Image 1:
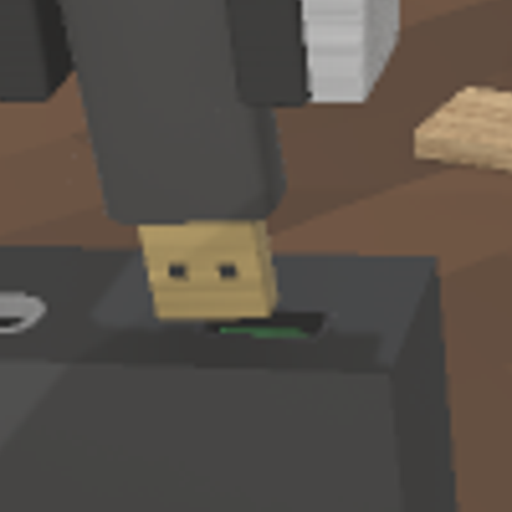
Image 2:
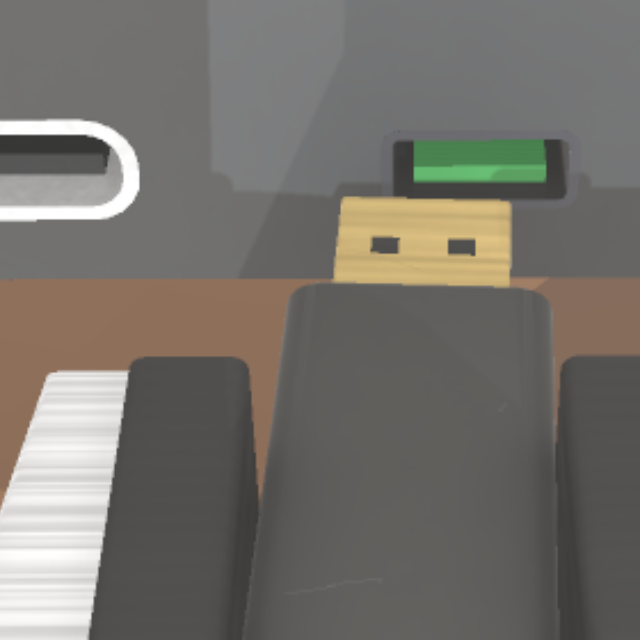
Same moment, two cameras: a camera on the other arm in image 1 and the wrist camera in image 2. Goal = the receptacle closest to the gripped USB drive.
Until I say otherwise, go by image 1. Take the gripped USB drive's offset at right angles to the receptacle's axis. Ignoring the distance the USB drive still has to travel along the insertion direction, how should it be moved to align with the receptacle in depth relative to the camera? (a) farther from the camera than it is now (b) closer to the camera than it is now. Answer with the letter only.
a
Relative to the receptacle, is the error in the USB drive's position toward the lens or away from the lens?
Toward the lens
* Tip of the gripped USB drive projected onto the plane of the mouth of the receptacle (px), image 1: [221, 333]
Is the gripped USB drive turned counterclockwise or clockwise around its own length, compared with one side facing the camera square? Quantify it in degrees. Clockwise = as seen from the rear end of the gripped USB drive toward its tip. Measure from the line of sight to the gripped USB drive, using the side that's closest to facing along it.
Clockwise, 20°
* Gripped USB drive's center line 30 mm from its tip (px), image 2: [409, 521]
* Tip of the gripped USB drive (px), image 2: [426, 222]
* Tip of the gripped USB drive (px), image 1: [218, 309]
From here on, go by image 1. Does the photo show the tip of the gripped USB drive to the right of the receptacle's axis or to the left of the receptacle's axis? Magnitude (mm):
Left, 4.5 mm
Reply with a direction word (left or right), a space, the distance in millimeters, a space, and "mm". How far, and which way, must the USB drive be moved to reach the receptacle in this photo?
right 4.5 mm
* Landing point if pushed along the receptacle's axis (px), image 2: [425, 199]
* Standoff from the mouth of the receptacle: 2.8 mm
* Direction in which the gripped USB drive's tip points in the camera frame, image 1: [0.09, 0.84, 0.54]
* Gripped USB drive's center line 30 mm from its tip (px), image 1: [166, 39]
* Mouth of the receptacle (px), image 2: [480, 170]
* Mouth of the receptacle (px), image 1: [264, 322]
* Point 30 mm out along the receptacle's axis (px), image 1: [230, 55]
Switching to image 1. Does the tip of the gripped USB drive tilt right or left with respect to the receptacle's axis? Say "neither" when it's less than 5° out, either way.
neither
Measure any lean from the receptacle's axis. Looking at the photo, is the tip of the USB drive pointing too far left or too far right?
It's pointing too far right.
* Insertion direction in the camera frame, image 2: [-0.02, -0.68, 0.74]
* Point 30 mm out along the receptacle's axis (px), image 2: [495, 453]
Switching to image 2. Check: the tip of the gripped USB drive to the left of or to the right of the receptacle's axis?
Left
